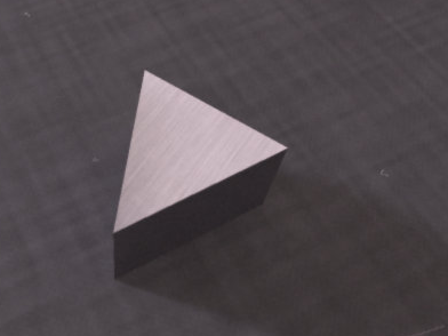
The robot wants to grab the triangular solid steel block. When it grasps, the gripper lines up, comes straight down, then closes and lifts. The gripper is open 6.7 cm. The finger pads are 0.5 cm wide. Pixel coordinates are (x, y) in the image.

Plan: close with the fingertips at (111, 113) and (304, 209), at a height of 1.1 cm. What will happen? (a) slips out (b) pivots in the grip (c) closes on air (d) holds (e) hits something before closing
d
